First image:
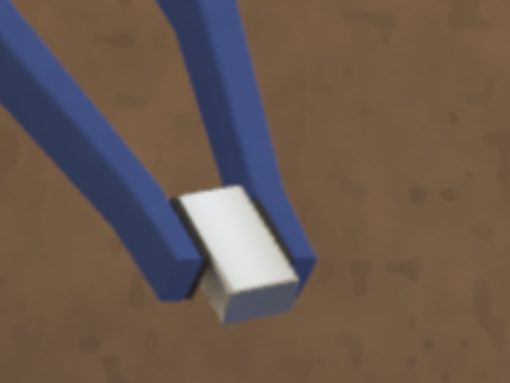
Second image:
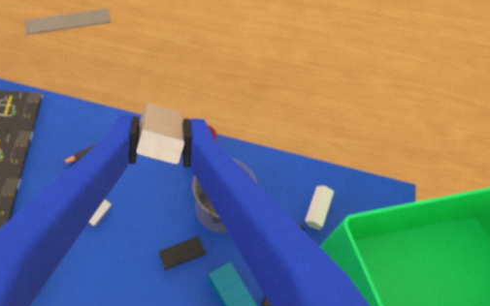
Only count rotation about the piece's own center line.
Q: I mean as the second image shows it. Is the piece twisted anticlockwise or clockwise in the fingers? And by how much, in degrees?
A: clockwise, 13°
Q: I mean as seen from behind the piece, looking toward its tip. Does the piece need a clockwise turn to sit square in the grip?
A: no
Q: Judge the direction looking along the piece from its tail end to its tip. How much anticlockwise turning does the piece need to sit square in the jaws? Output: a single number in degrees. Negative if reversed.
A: +13
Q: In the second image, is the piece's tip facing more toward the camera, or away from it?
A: away
